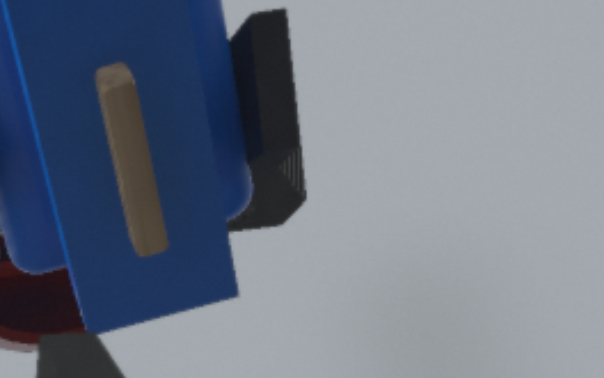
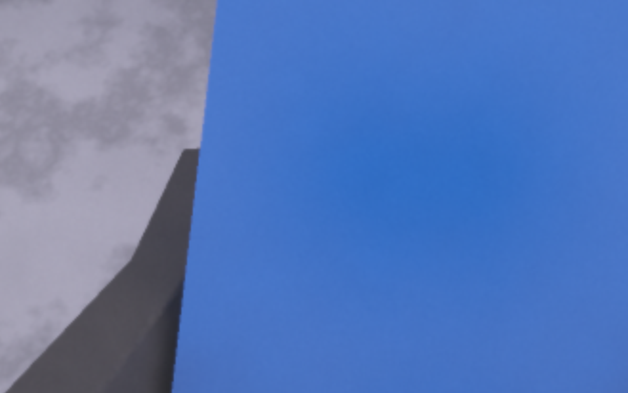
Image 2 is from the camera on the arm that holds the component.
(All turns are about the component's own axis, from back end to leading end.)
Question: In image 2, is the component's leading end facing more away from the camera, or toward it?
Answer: away
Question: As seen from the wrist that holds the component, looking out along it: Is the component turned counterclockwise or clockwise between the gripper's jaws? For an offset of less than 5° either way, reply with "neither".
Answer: clockwise
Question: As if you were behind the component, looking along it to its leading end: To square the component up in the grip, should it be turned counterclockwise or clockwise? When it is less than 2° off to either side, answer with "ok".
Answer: counterclockwise
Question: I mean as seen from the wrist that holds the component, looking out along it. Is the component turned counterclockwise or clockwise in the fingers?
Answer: clockwise
